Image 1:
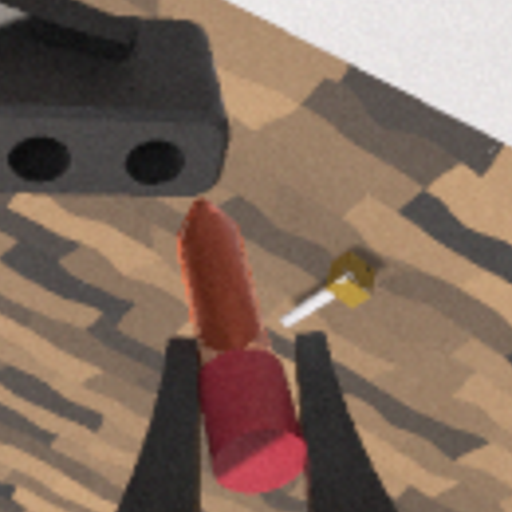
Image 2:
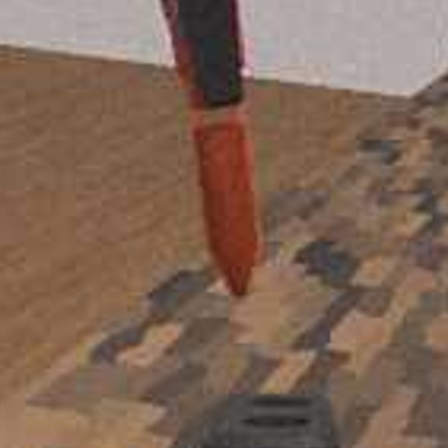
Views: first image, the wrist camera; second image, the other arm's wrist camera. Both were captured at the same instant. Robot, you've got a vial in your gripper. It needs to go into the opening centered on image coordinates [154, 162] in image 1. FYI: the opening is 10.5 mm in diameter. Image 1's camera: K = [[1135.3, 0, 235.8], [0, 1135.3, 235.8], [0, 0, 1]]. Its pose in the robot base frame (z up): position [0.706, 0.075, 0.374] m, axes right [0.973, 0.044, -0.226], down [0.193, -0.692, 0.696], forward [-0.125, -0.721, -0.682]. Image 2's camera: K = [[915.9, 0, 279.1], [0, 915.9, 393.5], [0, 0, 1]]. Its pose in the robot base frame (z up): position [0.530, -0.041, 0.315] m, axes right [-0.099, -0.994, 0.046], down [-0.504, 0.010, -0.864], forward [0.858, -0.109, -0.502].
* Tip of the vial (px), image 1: (200, 203)
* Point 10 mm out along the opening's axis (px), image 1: (161, 203)
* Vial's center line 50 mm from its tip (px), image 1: (255, 442)
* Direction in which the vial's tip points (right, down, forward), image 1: [-0.16, -0.62, 0.77]
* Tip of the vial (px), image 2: (240, 301)
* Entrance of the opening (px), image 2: (279, 402)
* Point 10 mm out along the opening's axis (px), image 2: (279, 344)
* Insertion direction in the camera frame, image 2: [-0.01, 0.99, 0.14]
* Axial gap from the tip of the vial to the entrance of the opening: 17 mm
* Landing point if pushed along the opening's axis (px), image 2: (241, 397)
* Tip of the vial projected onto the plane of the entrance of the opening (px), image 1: (186, 133)
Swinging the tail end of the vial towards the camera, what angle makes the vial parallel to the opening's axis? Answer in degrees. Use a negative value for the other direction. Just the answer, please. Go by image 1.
-7.3
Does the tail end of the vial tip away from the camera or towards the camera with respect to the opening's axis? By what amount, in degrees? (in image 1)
Towards, 7.3°
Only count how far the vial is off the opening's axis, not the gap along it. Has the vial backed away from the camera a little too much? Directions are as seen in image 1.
No
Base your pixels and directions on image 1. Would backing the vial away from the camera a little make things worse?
No
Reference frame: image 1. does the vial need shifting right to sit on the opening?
no
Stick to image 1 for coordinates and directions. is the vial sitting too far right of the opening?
yes
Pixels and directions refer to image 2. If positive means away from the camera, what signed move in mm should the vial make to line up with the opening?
-5 mm
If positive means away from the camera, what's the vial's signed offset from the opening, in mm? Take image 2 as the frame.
+5 mm
